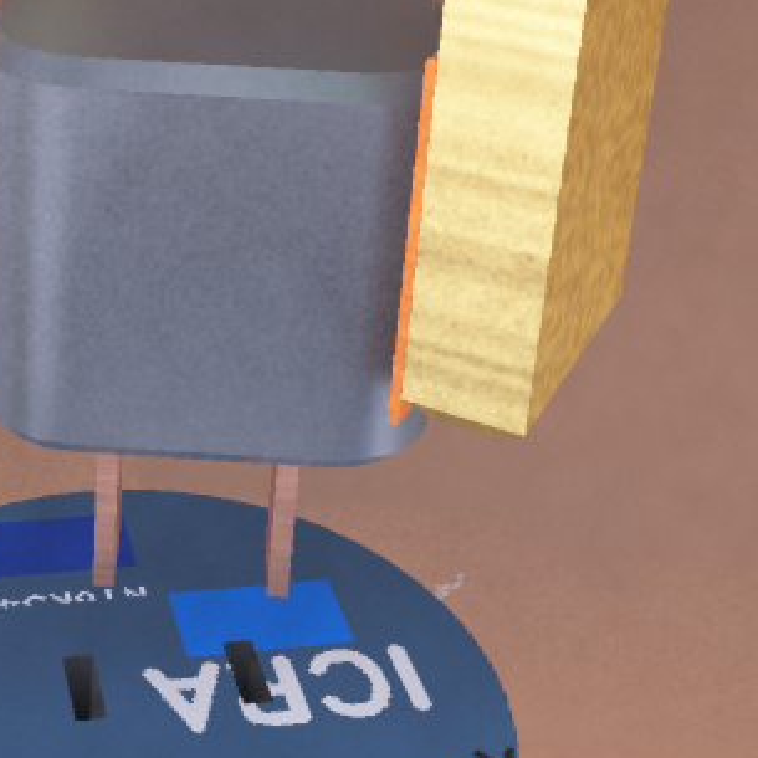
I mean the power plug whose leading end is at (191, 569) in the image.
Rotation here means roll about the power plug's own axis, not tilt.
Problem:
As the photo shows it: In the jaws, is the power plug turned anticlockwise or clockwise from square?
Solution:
Anticlockwise

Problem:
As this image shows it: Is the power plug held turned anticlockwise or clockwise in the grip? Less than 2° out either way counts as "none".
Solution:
Anticlockwise

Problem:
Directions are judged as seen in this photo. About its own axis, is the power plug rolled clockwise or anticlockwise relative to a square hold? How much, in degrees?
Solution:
Anticlockwise, 26°
